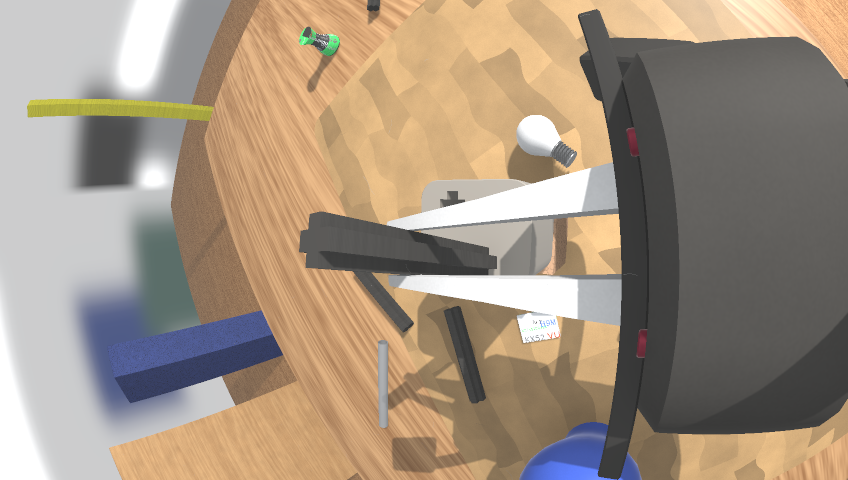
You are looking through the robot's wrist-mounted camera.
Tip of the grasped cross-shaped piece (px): (483, 262)
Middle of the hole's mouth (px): (452, 205)
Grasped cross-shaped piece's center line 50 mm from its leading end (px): (415, 254)
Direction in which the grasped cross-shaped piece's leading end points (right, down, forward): [0.62, 0.12, 0.77]
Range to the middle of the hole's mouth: 16.1 cm
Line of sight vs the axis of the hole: 30°
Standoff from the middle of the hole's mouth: 3 mm
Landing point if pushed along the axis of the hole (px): (485, 261)
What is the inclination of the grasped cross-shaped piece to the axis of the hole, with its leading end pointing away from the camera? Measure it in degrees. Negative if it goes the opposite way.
-2
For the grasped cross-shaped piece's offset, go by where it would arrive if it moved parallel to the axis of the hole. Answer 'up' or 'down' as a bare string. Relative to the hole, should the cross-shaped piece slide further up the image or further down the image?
up
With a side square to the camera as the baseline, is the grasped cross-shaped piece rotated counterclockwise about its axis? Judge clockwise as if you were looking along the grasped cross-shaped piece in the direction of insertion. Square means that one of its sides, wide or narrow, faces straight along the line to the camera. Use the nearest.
Yes
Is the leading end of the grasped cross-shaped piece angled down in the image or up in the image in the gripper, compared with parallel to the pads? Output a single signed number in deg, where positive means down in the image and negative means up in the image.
6
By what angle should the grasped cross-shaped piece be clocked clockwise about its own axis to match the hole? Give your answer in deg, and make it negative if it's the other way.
7
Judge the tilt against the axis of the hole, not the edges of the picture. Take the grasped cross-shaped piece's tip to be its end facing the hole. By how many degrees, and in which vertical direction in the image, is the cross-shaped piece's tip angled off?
13° down
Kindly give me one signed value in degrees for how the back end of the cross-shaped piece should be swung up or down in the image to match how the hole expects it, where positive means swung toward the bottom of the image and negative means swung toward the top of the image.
+13°
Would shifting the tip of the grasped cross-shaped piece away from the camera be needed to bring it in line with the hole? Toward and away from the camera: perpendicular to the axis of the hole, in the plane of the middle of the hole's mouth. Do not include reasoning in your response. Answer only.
Yes
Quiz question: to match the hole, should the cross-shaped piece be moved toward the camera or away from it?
Away from it
